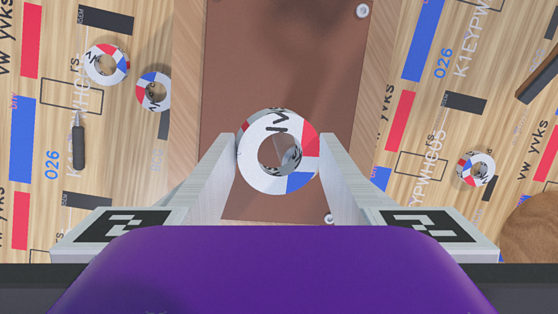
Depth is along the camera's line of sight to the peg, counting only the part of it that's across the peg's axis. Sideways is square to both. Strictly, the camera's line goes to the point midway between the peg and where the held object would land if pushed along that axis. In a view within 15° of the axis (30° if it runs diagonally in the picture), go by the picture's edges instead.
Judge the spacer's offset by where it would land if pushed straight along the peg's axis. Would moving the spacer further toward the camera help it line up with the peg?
No

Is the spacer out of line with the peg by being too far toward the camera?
Yes

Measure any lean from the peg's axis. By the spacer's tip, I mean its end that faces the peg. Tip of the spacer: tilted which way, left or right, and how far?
6° to the left

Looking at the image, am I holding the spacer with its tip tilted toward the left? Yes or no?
Yes

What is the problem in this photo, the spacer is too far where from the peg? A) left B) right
A

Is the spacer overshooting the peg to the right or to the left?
left

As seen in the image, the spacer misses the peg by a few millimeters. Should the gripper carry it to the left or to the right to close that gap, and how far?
To the right, 7 mm
